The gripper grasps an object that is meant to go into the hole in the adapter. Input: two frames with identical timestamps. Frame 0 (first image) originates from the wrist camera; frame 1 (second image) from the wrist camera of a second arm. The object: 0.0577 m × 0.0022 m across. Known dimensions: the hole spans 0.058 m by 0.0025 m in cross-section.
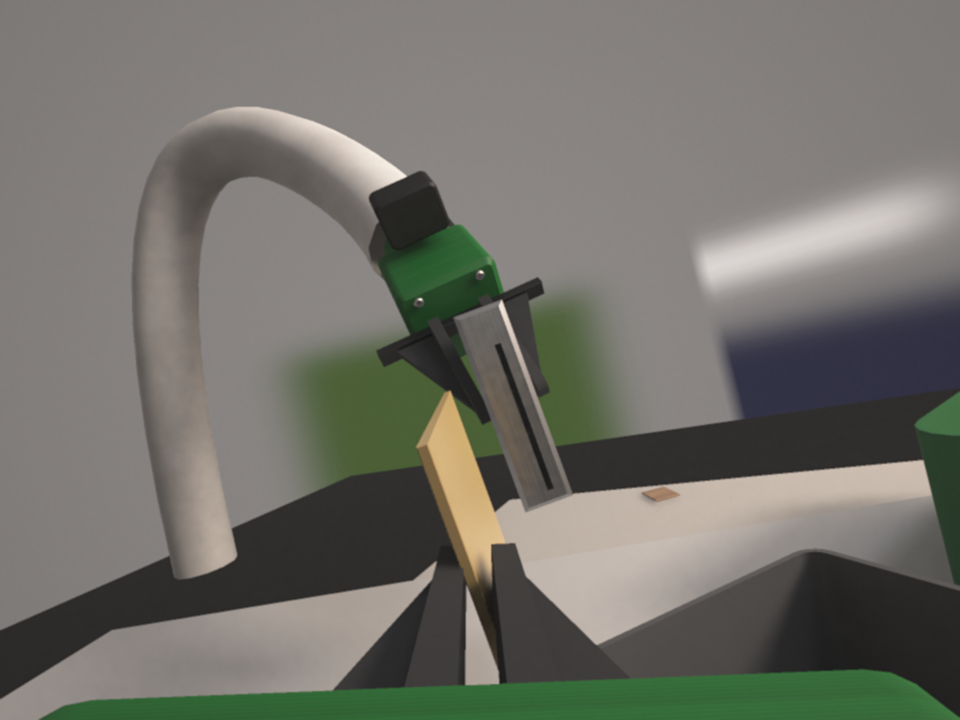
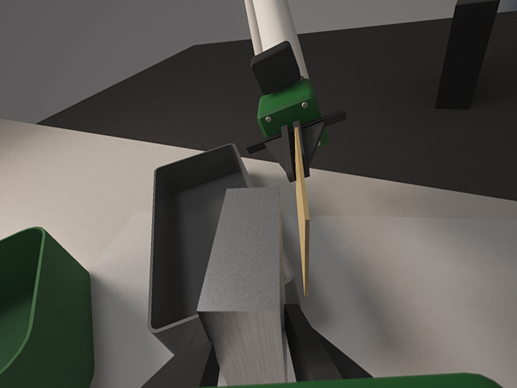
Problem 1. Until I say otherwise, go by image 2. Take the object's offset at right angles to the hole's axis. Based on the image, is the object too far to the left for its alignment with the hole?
No
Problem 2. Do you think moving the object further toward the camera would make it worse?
No
